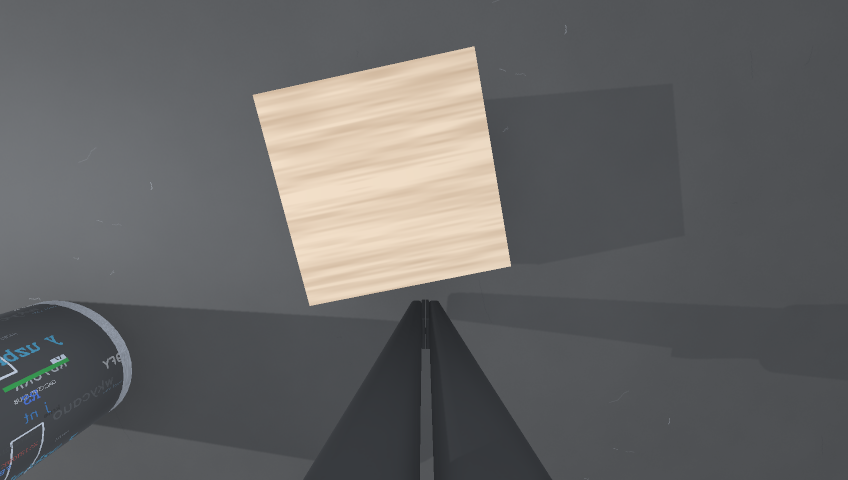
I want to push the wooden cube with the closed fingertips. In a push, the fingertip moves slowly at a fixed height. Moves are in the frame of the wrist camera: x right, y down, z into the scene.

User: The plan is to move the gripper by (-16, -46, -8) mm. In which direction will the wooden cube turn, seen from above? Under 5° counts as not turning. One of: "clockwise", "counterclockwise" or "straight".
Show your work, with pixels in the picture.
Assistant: The push goes from (425, 312) to (388, 210).
In the picture, it goes mostly up.
The center of mass is at (395, 184).
The push's line passes left of the center of mass.
Pushing up, left of the center of mass, turns it clockwise.
Answer: clockwise
